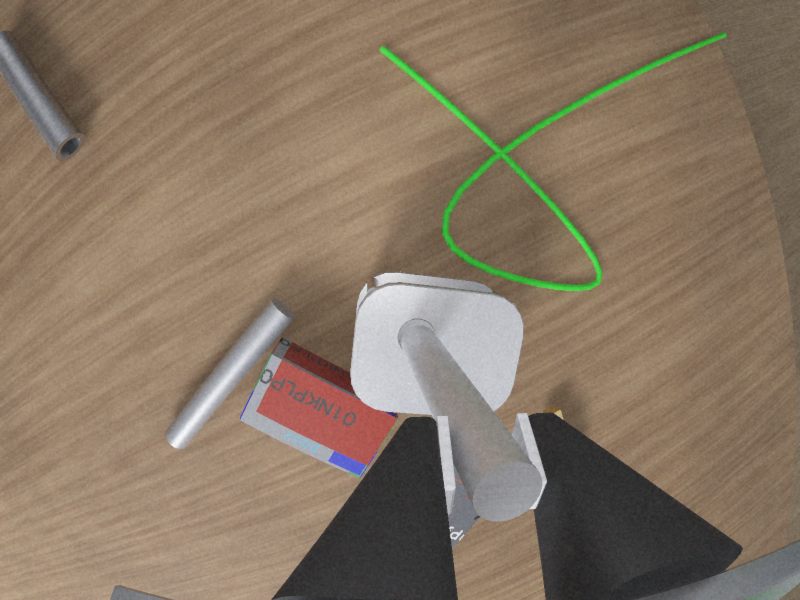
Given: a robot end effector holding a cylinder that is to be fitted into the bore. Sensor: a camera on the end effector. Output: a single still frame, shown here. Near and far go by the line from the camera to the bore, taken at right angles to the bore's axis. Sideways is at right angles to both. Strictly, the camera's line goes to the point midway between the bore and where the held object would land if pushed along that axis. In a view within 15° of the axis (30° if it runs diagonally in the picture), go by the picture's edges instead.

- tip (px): (419, 342)
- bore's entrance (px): (416, 337)
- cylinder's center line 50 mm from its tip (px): (454, 402)
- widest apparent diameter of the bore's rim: 36 px
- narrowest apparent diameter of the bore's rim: 34 px
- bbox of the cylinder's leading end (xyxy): [401, 325, 436, 359]
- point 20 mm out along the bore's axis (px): (424, 355)
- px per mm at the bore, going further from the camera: 2.7
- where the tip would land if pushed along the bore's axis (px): (417, 339)

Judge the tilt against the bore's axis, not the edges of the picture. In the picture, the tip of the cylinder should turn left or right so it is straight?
right

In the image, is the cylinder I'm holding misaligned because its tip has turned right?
No

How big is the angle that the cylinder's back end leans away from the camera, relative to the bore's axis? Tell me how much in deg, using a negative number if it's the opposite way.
1
